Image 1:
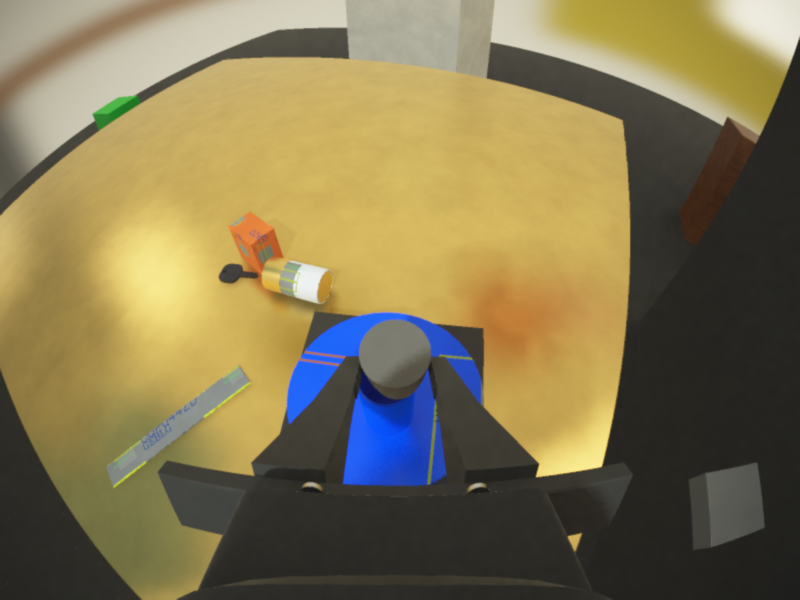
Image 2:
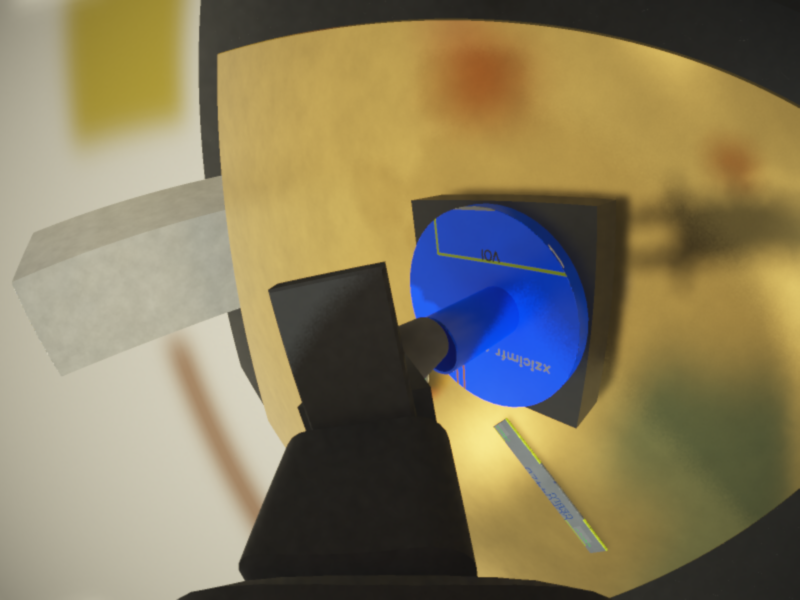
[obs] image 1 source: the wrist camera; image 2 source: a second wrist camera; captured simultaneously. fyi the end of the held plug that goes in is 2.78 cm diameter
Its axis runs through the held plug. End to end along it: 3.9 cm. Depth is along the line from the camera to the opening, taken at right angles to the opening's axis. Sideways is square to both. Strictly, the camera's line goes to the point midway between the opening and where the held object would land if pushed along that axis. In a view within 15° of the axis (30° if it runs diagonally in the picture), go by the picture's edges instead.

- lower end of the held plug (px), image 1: (397, 376)
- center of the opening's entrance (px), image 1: (385, 378)
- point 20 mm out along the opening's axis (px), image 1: (384, 361)
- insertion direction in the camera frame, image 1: [0.00, 0.61, 0.80]
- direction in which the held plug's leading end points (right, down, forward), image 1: [0.02, 0.45, 0.89]
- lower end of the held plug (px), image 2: (428, 339)
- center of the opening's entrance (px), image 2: (435, 346)
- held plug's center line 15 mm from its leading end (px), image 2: (409, 352)
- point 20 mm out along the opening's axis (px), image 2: (405, 362)
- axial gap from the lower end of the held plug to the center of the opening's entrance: 4.6 mm
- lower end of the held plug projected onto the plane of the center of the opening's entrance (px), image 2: (434, 335)
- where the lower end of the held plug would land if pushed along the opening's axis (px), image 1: (397, 380)

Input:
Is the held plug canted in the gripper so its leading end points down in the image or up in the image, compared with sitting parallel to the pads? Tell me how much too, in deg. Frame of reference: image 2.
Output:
up, 2 degrees

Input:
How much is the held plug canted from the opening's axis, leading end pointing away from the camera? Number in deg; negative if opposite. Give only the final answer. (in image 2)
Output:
+9

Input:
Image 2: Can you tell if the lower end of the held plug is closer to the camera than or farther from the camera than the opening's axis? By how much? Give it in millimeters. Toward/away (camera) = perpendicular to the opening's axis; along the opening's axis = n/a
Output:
closer, 3.5 mm

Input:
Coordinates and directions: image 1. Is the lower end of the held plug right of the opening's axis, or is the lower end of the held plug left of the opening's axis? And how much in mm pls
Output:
right, 5.9 mm

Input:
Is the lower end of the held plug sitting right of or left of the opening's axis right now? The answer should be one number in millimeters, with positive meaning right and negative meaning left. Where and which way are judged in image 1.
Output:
+5.9
